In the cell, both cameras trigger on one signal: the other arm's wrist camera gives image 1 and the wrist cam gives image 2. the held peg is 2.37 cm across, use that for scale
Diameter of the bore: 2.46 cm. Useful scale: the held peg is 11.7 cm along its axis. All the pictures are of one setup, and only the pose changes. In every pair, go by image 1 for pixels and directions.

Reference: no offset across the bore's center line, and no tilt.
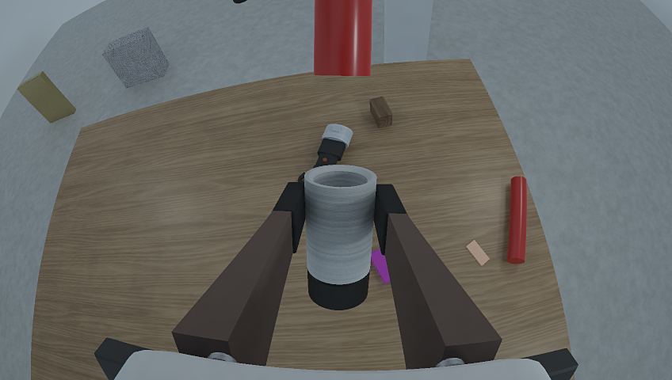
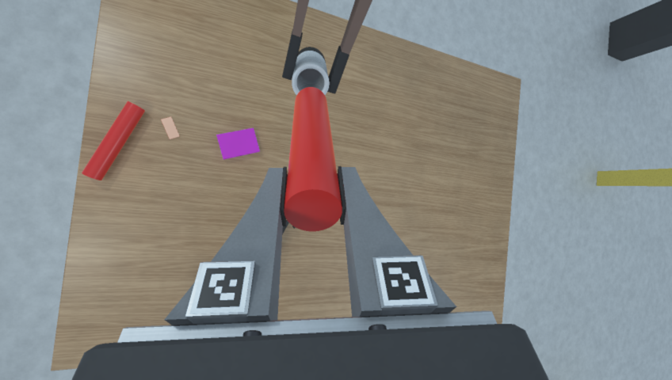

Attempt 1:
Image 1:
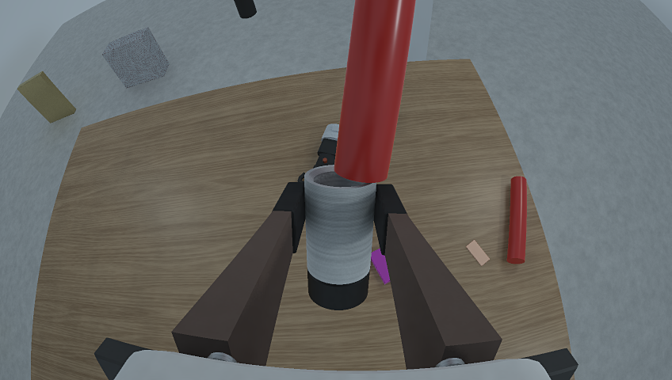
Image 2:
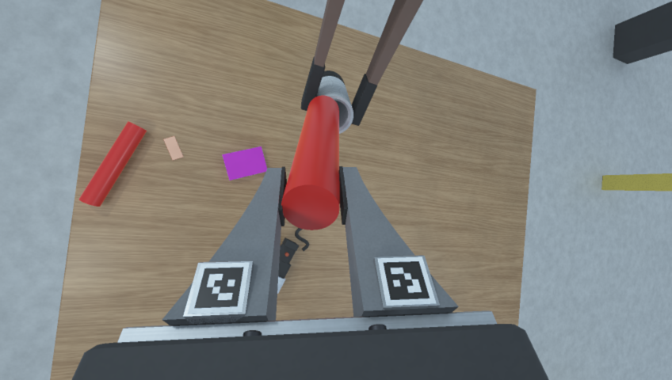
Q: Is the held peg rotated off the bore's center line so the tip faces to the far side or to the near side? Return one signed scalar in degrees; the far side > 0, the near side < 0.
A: 2
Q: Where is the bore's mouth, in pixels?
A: [340, 175]
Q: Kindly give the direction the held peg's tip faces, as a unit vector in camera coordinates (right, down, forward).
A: [-0.12, 0.91, 0.41]

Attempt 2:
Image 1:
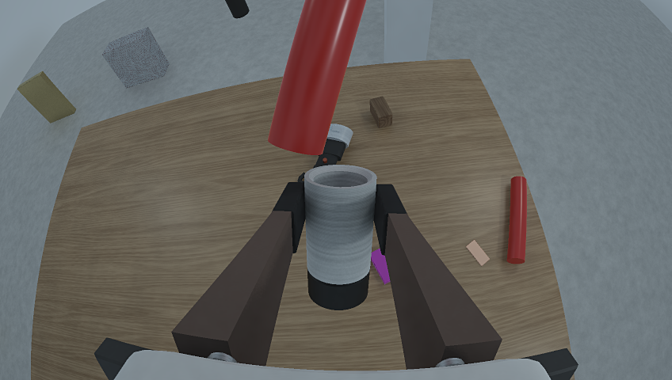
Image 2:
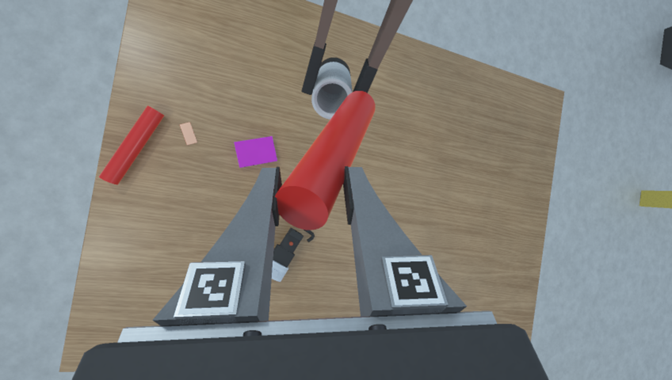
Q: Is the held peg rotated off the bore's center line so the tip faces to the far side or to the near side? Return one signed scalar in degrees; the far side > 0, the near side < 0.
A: -3
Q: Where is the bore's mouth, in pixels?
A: [340, 175]
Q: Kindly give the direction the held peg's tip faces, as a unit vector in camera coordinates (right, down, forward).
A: [-0.27, 0.92, 0.30]
